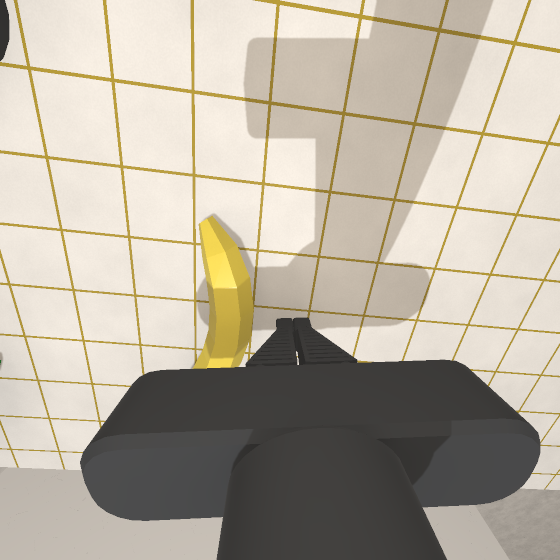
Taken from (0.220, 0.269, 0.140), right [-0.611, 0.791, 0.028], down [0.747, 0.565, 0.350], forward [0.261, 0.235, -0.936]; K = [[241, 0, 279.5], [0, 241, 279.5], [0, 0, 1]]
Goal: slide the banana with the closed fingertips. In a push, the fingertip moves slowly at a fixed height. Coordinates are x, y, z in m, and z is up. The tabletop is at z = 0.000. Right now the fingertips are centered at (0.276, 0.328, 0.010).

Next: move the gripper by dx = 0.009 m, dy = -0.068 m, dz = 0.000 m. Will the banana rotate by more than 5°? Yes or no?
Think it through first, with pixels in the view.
The push goes from (292, 328) to (189, 276).
In the view, it goes mostly left.
The center of mass is at (220, 331).
The push's line passes above the center of mass.
Pushing left, above the center of mass, turns it counterclockwise.
Answer: Yes
